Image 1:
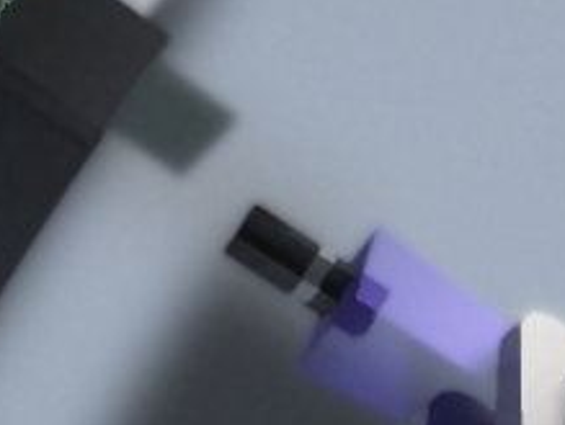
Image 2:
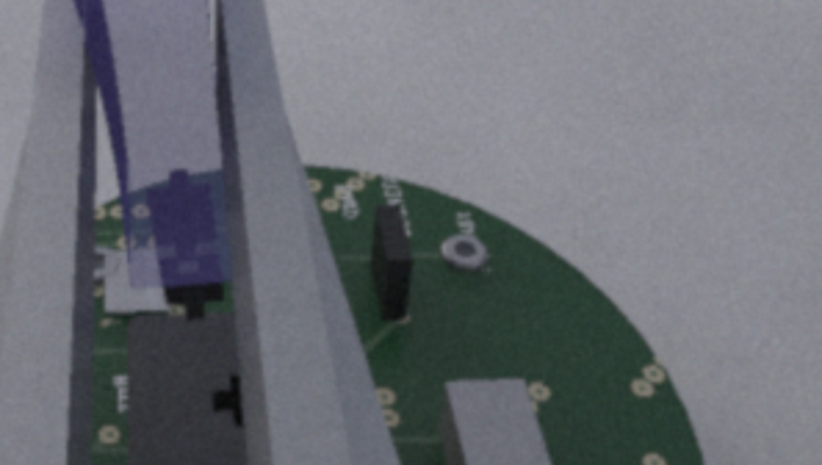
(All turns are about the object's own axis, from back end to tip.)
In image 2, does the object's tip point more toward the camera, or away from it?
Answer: Away
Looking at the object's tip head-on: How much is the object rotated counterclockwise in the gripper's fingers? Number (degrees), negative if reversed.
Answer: 0
